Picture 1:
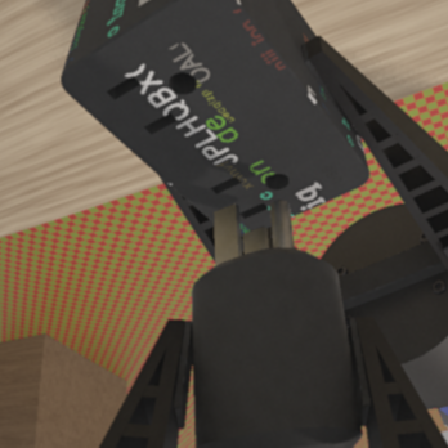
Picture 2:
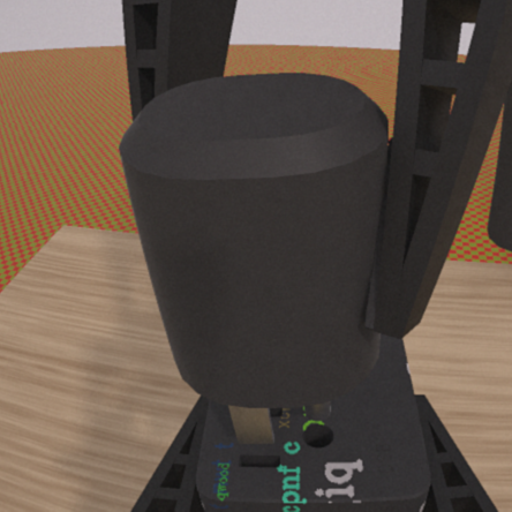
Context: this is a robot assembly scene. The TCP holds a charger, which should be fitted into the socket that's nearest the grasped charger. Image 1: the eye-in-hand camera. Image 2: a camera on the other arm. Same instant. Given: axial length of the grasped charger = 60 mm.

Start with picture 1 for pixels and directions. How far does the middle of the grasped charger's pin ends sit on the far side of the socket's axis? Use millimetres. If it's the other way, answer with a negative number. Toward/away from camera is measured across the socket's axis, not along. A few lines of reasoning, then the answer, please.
Picture 1: leading end at (258, 212), socket at (257, 190)
Picture 2: leading end at (286, 413), socket at (287, 435)
Let g be the gap along the axis, d the offset away from picture 1's camera, and s the offset to the right in picture 1
s ≈ -0.1 mm
In picture 1 it looks 5.3 mm out along the axis: 0.76 g + 0.65 d = 5.3
In picture 2 it looks 4.2 mm out along the axis: 0.62 g - 0.65 d - 0.44 s = 4.2
Solving: g = 6.9 mm, d = 0.1 mm
Answer: 0.1
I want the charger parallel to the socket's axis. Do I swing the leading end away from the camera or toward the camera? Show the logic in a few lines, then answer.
If it were straight, the charger would be seen about 52° from end-on
It's seen about 56° from end-on
Its back end leans 56 - 52 = 4° away from the camera, so its leading end points toward the camera
Answer: away
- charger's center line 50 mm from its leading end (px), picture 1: (276, 413)
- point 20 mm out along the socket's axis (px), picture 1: (262, 256)
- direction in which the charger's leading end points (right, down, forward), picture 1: [-0.09, -0.70, 0.71]
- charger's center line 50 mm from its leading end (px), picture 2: (257, 173)
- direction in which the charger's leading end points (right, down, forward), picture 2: [0.03, 0.87, 0.50]
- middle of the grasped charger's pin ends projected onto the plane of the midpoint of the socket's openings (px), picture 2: (287, 435)
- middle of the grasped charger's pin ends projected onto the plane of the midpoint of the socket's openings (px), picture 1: (256, 190)
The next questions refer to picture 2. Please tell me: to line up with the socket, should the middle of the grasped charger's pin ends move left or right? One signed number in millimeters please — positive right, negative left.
0.1
